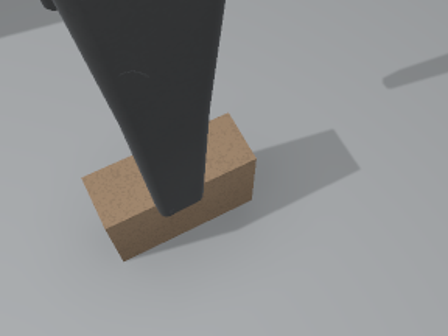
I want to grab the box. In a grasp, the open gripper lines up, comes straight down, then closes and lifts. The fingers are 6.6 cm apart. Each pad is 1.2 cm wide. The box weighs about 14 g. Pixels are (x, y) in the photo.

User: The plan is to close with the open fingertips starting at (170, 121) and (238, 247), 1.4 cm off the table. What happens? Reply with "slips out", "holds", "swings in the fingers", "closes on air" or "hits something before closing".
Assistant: holds
